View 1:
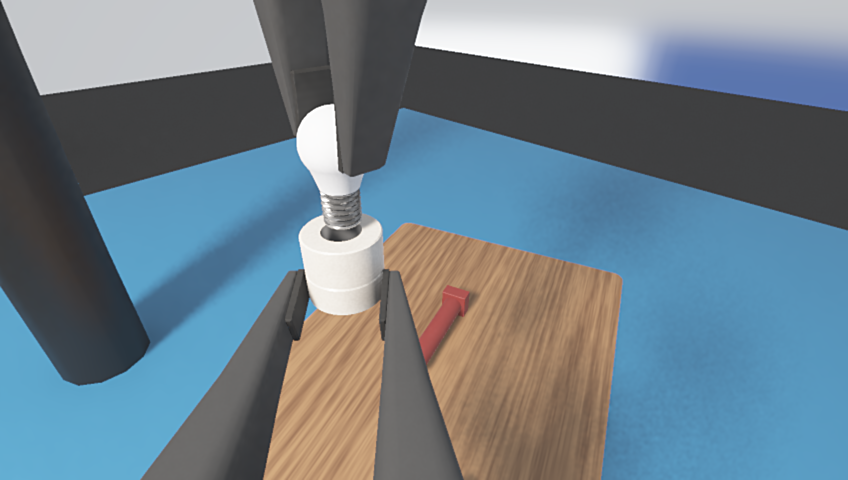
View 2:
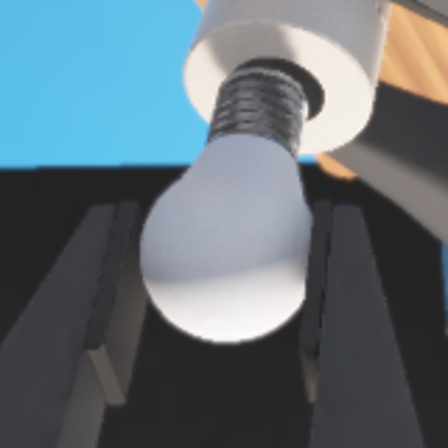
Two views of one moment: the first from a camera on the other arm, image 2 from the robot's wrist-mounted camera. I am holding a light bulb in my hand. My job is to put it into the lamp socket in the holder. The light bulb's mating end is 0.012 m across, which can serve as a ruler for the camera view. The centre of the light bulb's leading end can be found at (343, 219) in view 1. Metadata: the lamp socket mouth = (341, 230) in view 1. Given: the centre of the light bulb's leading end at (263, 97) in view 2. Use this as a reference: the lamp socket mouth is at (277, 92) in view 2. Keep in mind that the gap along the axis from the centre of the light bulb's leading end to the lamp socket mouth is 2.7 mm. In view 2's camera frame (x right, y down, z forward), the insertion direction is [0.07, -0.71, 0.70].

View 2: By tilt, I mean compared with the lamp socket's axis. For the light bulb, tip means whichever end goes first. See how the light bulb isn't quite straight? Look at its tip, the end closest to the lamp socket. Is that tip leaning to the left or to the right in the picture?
Left
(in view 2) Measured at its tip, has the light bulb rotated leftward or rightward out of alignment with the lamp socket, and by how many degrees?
Leftward, 3.1°
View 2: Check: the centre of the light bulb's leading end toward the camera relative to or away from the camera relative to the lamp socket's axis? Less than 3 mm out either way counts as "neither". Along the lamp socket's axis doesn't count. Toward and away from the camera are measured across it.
neither
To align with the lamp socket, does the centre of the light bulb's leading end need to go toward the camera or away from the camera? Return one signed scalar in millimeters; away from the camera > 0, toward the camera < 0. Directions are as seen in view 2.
1
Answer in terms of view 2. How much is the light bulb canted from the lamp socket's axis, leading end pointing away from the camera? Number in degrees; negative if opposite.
-0.2
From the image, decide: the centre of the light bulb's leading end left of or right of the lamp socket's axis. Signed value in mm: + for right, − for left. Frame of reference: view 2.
-2
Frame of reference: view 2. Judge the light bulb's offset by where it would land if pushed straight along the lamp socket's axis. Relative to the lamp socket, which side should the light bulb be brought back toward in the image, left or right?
Right
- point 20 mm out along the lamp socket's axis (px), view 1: (334, 170)
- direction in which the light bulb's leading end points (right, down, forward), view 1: [-0.02, 0.81, 0.58]
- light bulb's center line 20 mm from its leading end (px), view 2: (238, 217)
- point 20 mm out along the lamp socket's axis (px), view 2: (244, 207)
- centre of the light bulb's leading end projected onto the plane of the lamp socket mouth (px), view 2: (267, 82)
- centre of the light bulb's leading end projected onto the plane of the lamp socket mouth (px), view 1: (344, 227)
